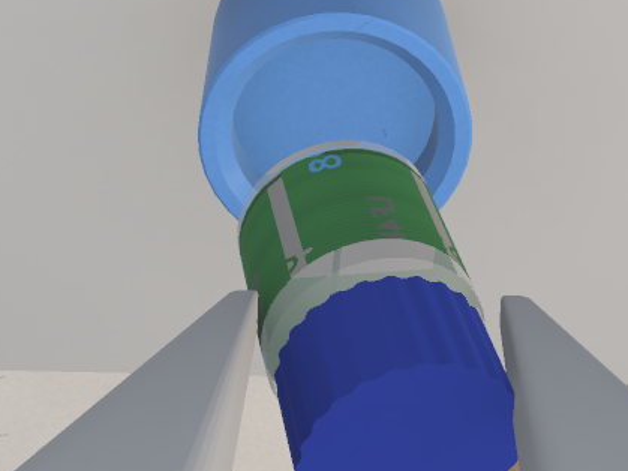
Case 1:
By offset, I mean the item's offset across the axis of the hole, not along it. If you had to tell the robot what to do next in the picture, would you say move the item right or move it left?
I'd say move it right.
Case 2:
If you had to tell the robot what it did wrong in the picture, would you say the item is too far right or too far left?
I'd say it's too far left.
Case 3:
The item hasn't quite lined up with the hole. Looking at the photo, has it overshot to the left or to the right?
It has overshot to the left.
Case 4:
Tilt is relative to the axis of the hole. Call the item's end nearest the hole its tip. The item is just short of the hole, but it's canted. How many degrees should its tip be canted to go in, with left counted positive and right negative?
-10°
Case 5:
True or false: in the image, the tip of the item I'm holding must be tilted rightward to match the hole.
True
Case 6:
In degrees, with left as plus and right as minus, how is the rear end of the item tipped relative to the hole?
-10°
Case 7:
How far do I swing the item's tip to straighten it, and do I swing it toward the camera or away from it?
5°, away from the camera
